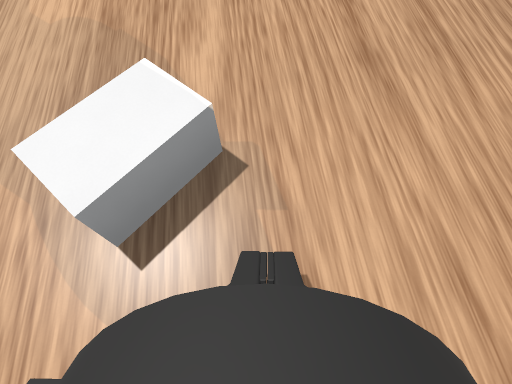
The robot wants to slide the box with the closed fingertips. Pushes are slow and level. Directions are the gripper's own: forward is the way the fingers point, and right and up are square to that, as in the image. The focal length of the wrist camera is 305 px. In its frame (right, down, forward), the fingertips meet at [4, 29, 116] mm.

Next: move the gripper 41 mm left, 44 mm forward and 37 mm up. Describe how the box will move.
It slides, and turns counterclockwise by about 15° (seen from above).
